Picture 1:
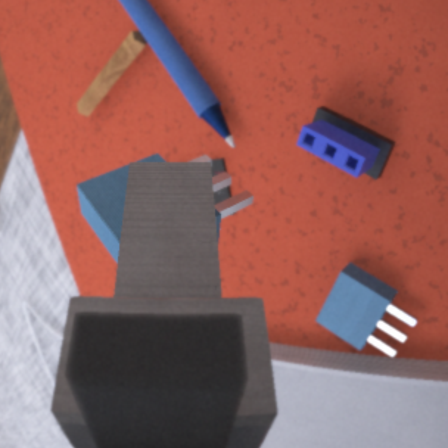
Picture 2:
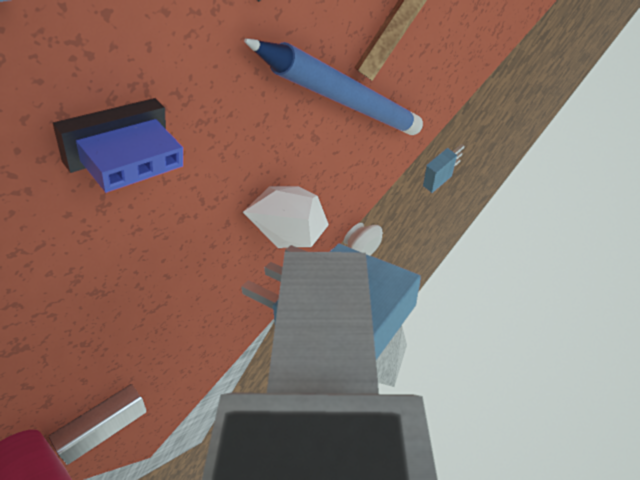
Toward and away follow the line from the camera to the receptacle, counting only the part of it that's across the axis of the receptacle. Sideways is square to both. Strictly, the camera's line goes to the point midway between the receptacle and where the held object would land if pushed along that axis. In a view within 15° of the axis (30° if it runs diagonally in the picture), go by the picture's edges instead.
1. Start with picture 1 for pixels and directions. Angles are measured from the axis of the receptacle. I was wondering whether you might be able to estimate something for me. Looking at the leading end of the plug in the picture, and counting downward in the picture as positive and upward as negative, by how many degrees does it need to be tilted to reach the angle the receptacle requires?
+2°

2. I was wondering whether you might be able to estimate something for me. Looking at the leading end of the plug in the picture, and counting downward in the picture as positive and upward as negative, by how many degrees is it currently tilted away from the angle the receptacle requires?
-2°

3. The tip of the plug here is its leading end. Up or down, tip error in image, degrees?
Up 2°

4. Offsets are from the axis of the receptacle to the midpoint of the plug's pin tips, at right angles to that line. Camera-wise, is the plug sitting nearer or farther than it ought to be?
farther

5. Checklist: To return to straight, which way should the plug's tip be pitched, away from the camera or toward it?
The tip should be pitched 21° away from the camera.

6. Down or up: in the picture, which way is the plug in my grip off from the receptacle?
up
